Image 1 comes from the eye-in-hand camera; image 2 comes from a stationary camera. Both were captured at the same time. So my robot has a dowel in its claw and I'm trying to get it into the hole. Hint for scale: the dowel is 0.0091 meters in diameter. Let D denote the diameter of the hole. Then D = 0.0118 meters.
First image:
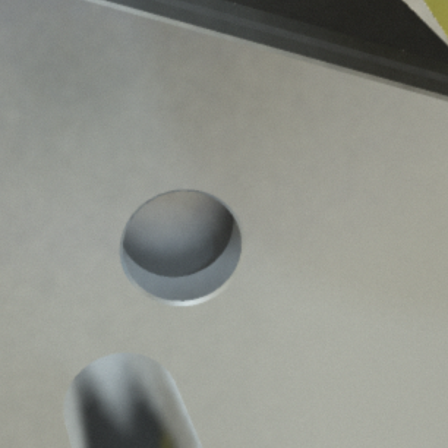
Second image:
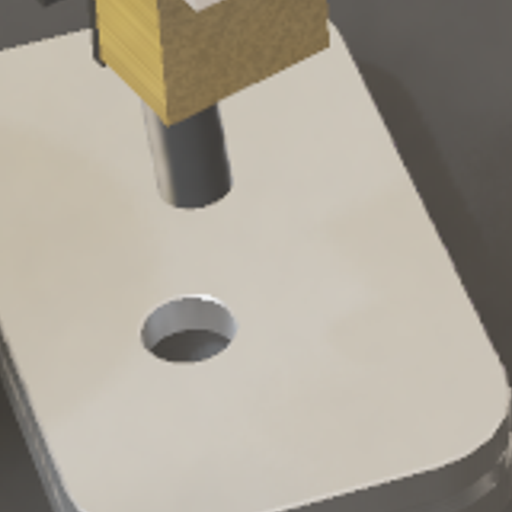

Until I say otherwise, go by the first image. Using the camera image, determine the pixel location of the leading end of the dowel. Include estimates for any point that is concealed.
(121,405)

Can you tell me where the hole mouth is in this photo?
(182,248)

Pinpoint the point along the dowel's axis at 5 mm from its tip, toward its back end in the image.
(132,438)

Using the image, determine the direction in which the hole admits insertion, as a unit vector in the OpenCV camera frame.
[-0.04, -0.29, 0.96]

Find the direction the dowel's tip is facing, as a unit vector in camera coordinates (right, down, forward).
[-0.13, -0.28, 0.95]

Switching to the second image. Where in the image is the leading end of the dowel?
(195,184)

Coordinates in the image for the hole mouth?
(188,328)

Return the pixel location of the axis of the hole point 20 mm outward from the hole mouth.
(173,213)

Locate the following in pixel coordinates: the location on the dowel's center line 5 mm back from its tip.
(189,152)

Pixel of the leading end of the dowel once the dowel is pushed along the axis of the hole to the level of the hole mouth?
(218,369)

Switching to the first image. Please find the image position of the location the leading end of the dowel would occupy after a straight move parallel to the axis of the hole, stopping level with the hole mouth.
(95,240)

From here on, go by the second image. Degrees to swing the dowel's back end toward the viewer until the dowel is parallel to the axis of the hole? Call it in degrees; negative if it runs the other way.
+4.2

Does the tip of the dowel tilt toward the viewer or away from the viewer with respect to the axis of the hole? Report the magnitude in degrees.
4.2 degrees toward

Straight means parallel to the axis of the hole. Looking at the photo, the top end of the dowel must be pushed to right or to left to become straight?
right

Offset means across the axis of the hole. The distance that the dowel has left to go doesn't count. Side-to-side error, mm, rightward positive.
3 mm

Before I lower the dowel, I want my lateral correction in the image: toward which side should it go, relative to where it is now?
The left.

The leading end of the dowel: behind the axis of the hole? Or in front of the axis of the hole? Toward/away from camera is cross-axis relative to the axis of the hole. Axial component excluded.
in front

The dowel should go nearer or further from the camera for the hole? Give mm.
Further, 8 mm.

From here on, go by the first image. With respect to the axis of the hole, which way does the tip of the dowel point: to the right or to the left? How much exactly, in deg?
5.2 degrees left

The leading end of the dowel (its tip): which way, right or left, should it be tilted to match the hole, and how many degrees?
Right, 5.2°
